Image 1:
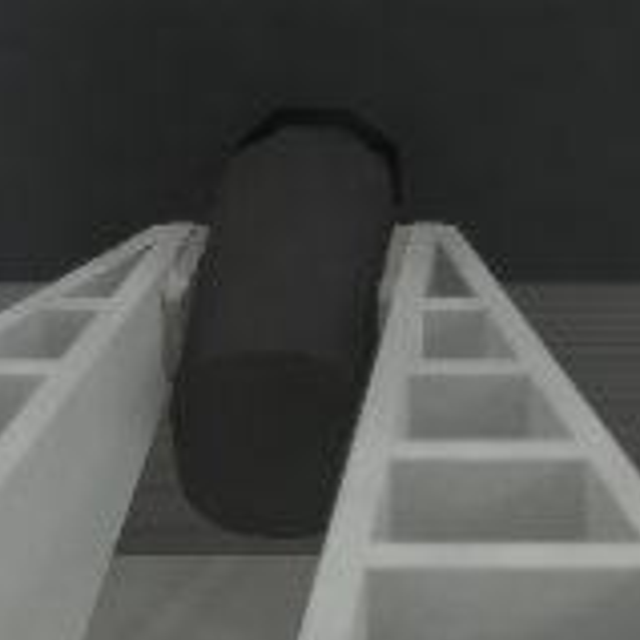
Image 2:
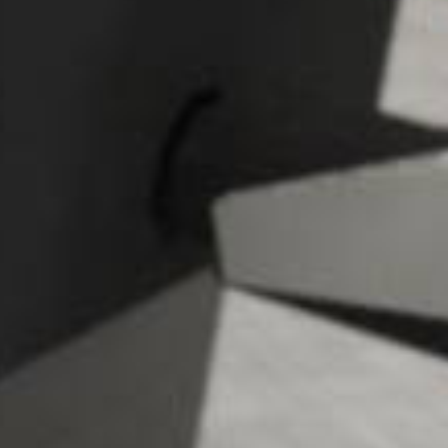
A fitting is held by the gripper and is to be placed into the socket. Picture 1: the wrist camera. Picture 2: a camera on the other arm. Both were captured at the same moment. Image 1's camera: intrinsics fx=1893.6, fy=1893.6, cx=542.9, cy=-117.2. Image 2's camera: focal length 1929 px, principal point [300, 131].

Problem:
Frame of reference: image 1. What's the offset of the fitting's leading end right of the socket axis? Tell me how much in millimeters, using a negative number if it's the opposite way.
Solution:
0.0
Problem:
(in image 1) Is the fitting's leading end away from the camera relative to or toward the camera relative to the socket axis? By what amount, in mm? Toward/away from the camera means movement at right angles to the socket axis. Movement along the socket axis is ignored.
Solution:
0.0 mm
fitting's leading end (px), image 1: [316, 181]
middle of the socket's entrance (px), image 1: [317, 174]
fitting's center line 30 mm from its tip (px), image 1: [280, 404]
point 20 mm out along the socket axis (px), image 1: [294, 314]
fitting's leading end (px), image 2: [199, 167]
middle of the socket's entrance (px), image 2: [190, 164]
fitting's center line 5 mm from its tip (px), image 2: [241, 180]
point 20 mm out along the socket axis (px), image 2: [361, 217]
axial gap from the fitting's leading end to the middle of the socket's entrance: 1.1 mm
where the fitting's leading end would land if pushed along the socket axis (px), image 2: [190, 164]
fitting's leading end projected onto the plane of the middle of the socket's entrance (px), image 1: [317, 174]
